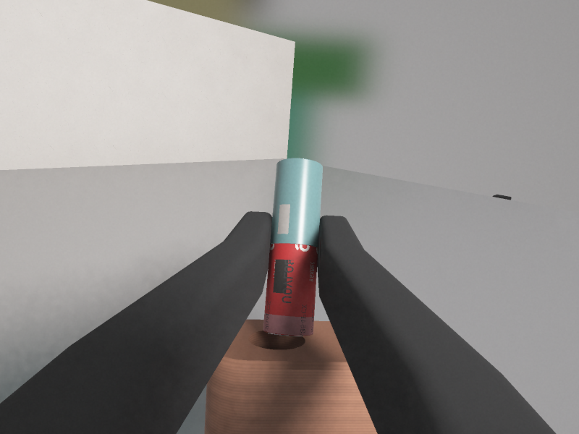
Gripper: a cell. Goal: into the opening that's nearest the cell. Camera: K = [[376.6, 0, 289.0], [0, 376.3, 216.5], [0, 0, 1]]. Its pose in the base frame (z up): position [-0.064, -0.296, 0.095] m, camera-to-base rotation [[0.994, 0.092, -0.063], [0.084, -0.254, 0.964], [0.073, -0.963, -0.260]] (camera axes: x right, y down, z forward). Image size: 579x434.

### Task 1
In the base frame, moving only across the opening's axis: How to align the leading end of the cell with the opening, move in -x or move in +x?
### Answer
-x
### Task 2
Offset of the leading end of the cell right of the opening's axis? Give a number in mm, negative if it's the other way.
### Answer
3.1
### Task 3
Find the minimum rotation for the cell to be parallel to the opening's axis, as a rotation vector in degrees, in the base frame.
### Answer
[12, 0, 1]
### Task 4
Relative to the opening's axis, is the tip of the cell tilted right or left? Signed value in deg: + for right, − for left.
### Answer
-1.2
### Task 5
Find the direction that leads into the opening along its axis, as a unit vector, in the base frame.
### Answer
[0.04, -0.24, -0.97]
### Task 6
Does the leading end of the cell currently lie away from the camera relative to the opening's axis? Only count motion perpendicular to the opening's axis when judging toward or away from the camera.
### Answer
Yes
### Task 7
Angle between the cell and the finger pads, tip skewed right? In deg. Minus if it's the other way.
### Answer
-0.8
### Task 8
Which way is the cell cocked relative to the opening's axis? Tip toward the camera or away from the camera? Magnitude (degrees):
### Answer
Toward, 11.8°
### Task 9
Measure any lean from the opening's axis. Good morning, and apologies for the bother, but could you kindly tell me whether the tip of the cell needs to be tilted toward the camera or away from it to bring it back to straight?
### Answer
Away
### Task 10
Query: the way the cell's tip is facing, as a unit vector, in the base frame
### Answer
[0.03, -0.43, -0.90]
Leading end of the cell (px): [288, 333]
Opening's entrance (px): [276, 339]
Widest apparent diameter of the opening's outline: 57 px
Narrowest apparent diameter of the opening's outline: 20 px
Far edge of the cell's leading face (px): [287, 330]
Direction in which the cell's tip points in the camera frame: [-0.07, 0.98, -0.18]
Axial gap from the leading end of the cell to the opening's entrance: 1.5 mm
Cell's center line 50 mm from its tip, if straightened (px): [297, 157]
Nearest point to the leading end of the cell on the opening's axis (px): [277, 333]
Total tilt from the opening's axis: 11.8°
